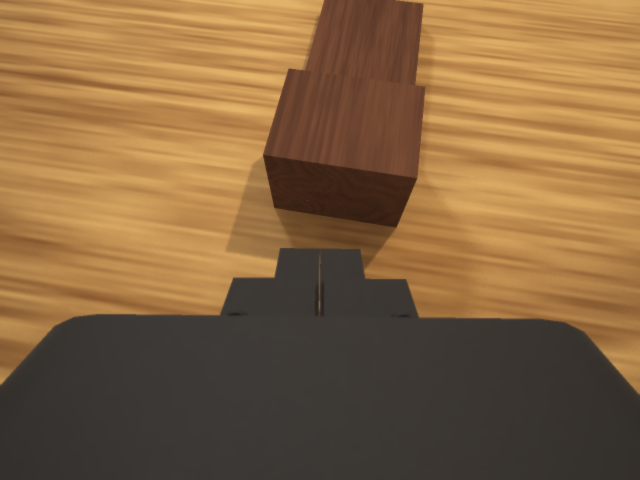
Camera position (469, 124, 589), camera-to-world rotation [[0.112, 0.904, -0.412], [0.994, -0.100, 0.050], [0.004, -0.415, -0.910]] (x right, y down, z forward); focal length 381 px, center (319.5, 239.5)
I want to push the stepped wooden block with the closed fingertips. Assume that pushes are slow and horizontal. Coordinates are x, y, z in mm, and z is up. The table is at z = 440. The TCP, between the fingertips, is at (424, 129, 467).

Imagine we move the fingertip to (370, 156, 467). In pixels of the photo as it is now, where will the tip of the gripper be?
(371, 135)

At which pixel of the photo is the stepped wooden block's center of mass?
(352, 112)

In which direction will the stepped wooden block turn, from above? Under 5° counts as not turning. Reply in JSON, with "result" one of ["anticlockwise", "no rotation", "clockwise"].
{"result": "anticlockwise"}

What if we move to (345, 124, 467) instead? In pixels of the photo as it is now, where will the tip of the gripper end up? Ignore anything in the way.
(285, 95)

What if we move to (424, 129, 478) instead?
(320, 255)

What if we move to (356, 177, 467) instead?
(413, 105)
